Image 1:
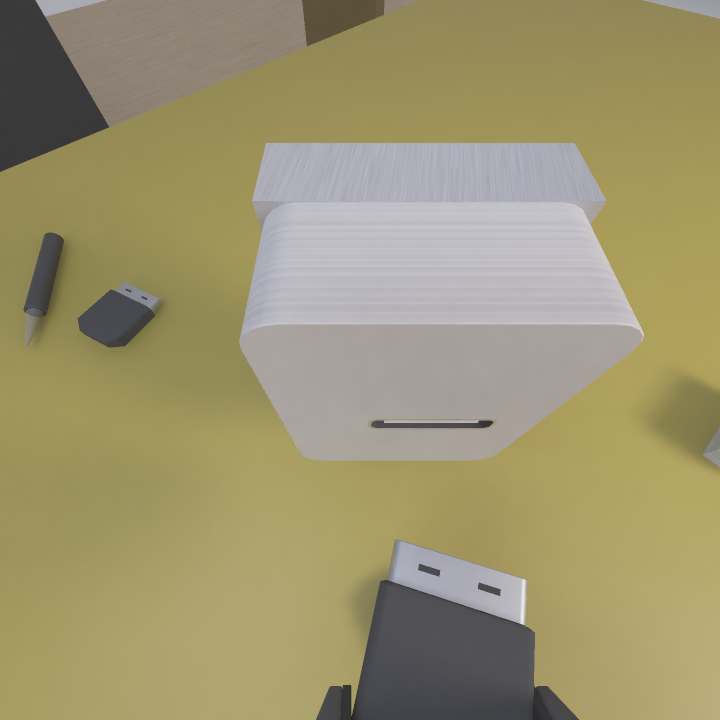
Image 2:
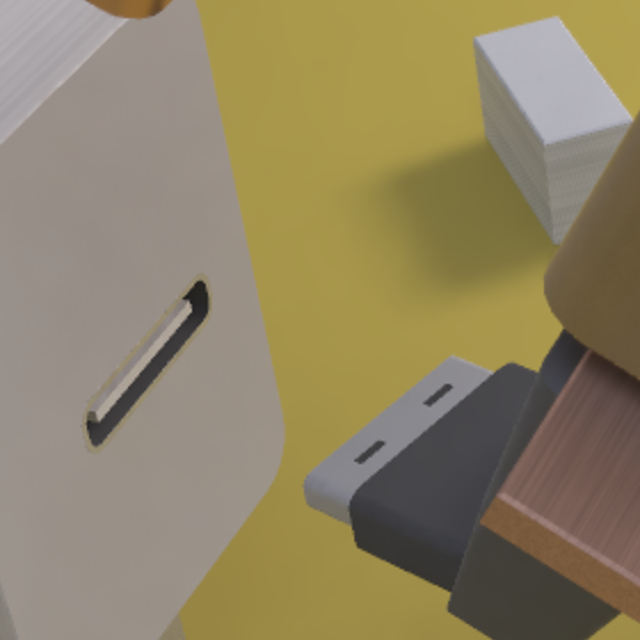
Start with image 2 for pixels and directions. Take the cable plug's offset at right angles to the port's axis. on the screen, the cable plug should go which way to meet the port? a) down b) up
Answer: b

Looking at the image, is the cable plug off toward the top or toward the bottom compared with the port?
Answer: It's off toward the bottom of the image.

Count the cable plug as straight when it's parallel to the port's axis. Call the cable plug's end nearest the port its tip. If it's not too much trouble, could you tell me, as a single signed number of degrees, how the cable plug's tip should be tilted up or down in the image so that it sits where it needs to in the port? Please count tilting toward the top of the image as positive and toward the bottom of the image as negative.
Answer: -11°

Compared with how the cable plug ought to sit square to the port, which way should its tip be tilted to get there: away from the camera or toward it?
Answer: Toward it

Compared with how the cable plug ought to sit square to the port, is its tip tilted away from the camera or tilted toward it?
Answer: Away from the camera

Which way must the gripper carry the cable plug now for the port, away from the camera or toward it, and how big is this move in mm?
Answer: Toward the camera, 10.6 mm.
